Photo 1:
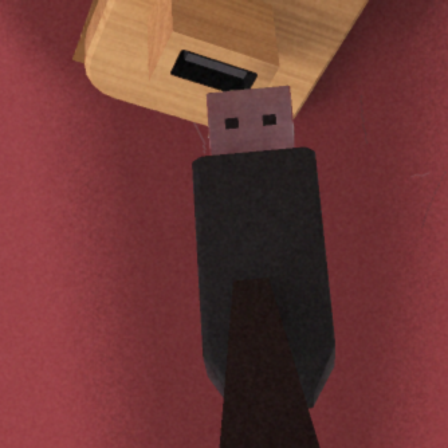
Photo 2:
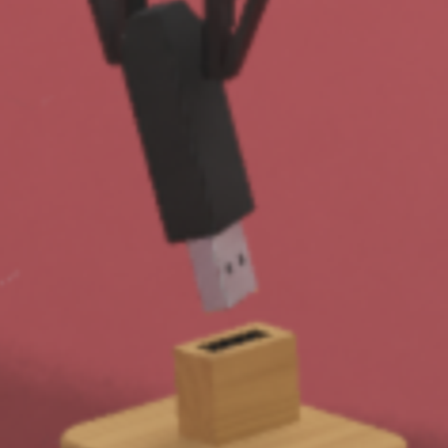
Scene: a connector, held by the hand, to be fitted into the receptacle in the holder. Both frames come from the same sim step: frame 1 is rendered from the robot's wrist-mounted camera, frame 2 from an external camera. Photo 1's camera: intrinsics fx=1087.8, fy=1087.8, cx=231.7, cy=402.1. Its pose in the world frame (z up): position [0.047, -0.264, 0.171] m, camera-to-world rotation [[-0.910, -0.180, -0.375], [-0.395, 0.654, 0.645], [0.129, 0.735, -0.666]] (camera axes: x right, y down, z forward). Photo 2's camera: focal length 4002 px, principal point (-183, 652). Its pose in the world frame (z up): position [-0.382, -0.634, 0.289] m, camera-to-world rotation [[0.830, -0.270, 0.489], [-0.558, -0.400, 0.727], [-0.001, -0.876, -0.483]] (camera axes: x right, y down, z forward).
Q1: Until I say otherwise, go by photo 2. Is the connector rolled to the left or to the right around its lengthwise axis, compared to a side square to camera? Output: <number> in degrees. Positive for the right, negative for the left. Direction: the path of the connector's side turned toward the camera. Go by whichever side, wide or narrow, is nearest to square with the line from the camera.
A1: -25

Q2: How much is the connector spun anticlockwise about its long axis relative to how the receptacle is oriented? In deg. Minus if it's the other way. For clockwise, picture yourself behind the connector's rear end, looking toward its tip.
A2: 29

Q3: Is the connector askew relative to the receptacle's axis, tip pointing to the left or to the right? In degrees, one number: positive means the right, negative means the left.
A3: 11

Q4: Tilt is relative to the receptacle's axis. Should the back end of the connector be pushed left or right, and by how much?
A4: Right, 11°

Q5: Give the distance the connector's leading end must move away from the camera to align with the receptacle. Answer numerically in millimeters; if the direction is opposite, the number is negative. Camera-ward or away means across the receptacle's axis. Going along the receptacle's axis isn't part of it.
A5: 5.1

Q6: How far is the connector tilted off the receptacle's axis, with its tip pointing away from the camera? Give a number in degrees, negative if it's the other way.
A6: -6

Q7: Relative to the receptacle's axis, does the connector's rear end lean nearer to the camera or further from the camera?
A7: further
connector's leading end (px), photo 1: (248, 97)
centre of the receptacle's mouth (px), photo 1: (214, 74)
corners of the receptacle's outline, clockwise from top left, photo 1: (181, 48), (259, 73), (245, 98), (168, 74)
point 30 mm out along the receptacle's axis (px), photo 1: (226, 222)
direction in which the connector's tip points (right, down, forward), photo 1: [-0.06, -0.93, 0.36]
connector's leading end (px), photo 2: (231, 301)
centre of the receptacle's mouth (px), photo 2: (234, 340)
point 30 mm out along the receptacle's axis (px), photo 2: (224, 156)
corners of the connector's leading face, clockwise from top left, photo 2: (203, 313), (232, 293), (258, 288), (229, 309)
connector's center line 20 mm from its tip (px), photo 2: (199, 178)
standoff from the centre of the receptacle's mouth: 8.0 mm
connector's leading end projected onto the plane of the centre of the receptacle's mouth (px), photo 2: (233, 350)
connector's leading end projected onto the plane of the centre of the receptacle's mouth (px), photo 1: (244, 61)

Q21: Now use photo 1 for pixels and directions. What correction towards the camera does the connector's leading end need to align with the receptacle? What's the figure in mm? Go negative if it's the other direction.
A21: -1.8

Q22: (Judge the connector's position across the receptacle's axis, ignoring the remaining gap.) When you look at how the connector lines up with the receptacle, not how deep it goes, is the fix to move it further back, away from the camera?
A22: Yes

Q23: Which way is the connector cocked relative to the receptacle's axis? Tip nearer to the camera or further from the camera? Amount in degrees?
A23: 12° nearer

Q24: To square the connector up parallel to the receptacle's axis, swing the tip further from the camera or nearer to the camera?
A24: further
